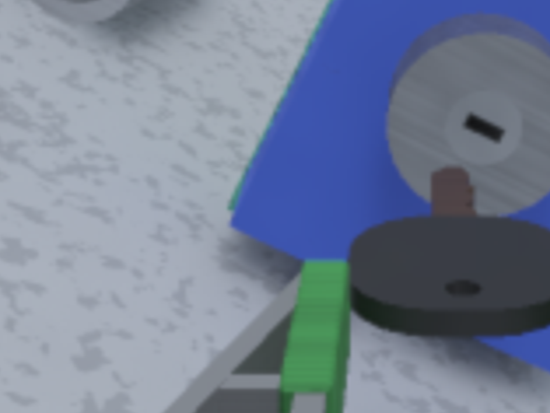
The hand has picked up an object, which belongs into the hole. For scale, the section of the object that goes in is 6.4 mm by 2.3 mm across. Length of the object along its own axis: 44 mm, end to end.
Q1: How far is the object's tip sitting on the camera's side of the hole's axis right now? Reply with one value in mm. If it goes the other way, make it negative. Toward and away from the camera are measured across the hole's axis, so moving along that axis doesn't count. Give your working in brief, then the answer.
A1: Tip at (454, 173), hole at (484, 128)
Gap along the axis ≈ 29.8 mm
Pushed straight in, it lands at (449, 106)
Its miss has a component of 25.2 px closer to the camera
Scale that way ≈ 5.97 px/mm
Offset = 25.2 / 5.97 = 4.2 mm
=> 4.2
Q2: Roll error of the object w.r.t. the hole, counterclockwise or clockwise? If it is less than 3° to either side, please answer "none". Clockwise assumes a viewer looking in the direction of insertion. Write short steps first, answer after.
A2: Across its tip, its midline runs from (447, 173) to (461, 173)
Matched to the hole, that would run from (448, 170) to (460, 176)
So it's rolled about 27° counterclockwise
=> Counterclockwise
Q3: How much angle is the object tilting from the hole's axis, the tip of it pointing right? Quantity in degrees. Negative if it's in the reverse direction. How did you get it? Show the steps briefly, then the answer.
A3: Tip at (454, 173)
30 mm back along its center line: (460, 266)
If it were straight, that would be at (460, 266)
The difference has a component of 0.0 px right
At about 8.65 px/mm, that's 0.0 / 8.65 = 0.0 mm
Its back end leans asin(0.0 / 30) = 0° that way
=> 0
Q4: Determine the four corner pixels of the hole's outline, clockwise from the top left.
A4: (469, 112), (506, 130), (498, 144), (461, 126)
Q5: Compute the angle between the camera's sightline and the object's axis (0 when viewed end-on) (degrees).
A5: 21
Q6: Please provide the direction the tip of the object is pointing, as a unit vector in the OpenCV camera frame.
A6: [-0.05, -0.40, 0.91]
